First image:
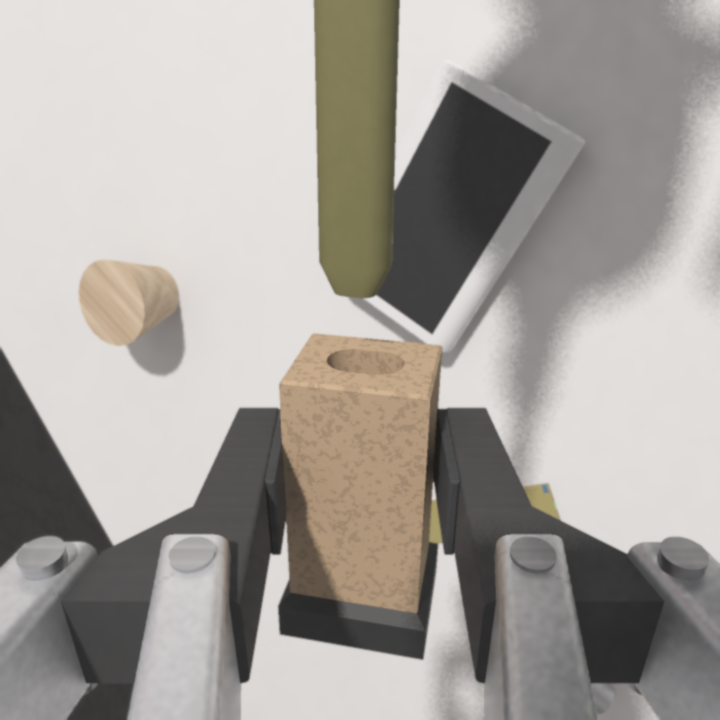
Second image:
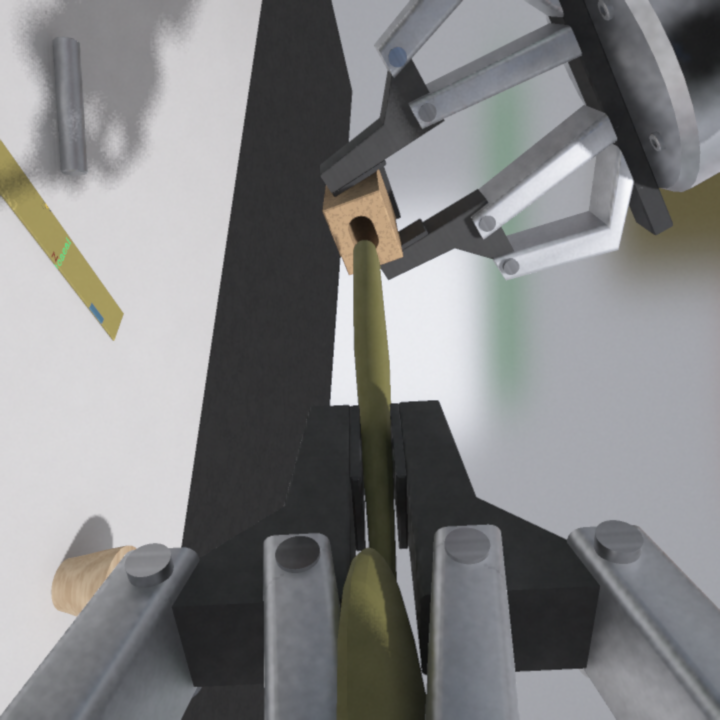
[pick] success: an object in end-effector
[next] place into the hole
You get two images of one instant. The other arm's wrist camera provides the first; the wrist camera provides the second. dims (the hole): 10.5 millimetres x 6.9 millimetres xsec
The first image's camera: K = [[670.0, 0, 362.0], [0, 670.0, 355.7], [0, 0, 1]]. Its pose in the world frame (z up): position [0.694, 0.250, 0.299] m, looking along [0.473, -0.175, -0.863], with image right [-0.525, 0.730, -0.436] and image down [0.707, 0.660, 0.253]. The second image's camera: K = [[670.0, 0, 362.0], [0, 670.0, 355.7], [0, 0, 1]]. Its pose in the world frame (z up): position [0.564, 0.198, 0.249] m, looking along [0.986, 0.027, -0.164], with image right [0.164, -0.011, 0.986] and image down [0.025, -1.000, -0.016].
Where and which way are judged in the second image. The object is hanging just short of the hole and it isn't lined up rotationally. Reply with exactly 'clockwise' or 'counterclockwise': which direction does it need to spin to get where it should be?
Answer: counterclockwise
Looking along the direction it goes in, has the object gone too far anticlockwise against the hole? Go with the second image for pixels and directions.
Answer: No
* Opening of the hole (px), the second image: (363,234)
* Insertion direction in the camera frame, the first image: [-0.01, 0.90, 0.44]
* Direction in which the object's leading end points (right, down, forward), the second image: [-0.01, -0.48, 0.87]
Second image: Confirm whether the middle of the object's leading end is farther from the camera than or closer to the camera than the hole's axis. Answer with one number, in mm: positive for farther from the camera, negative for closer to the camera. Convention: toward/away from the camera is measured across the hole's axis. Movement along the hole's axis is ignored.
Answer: +1.3
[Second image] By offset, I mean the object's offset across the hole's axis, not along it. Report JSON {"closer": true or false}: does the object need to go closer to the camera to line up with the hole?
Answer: {"closer": true}
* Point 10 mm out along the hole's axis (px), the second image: (364,247)
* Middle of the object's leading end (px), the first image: (355,292)
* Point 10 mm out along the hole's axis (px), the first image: (366,291)
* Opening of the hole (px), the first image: (365,361)
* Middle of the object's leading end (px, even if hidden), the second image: (366,252)
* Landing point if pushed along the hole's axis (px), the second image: (365,239)
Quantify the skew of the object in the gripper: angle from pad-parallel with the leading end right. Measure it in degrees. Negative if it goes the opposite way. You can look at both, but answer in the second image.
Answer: 0
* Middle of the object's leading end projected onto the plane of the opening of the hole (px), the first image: (355,360)
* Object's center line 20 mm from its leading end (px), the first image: (356,129)
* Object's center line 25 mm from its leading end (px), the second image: (368,292)
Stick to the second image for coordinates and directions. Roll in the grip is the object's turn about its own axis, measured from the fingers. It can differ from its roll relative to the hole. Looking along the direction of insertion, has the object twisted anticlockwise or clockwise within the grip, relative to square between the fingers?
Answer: anticlockwise
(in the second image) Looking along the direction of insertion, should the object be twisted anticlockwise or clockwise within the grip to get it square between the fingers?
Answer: clockwise
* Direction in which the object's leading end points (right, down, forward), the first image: [-0.01, 0.90, 0.44]
